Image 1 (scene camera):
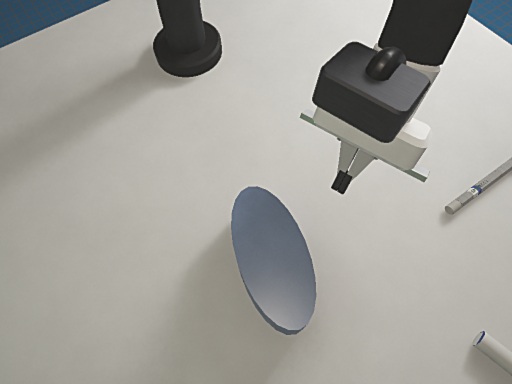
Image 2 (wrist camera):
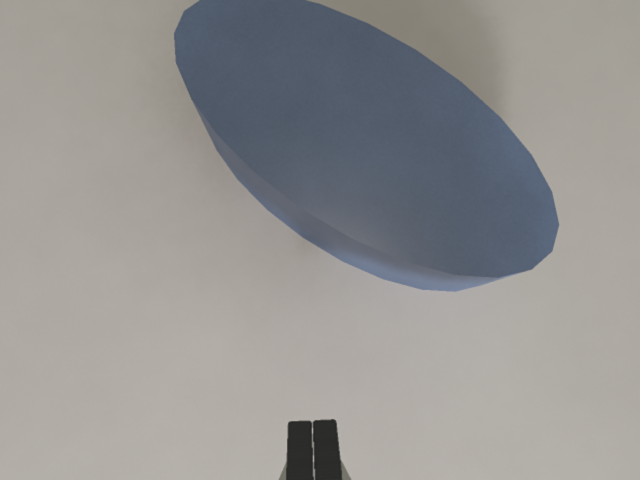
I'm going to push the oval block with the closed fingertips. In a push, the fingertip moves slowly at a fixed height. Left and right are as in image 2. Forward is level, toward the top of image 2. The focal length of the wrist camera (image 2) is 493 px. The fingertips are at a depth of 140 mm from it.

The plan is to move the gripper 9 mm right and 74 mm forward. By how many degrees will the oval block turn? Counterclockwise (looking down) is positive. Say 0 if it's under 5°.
0

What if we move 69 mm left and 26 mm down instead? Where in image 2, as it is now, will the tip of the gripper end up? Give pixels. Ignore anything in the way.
(103, 416)

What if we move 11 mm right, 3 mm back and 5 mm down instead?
(351, 437)
